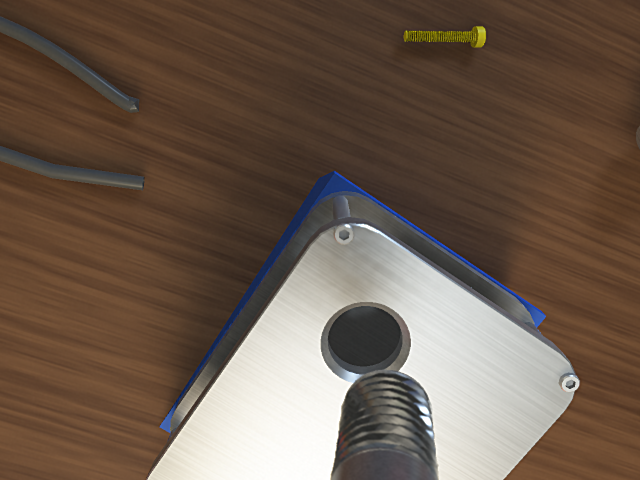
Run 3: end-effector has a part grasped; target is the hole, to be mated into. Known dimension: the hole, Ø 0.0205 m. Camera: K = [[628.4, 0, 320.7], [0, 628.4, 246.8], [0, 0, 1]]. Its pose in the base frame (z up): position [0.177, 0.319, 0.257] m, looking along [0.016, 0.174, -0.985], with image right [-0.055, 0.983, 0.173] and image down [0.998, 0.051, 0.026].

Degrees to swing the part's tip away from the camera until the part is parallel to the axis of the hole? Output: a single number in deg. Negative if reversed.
-1
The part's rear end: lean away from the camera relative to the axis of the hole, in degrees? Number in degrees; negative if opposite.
-1
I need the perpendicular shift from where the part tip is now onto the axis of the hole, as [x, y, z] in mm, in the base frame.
[0.2, -2.4, -0.4]
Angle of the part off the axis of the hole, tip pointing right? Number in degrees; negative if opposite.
+7
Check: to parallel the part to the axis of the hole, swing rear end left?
No
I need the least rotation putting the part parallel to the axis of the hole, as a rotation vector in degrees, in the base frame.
[-6, 0, 2]
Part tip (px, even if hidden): [386, 407]
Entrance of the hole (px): [365, 344]
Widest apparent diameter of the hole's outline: 76 px
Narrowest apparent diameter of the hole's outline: 69 px
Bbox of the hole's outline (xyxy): [327, 308, 403, 378]
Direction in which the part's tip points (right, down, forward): [0.12, -0.28, 0.95]
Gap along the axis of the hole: 32.7 mm
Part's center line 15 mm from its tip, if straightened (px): [394, 448]
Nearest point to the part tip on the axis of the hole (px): [375, 408]
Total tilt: 7°
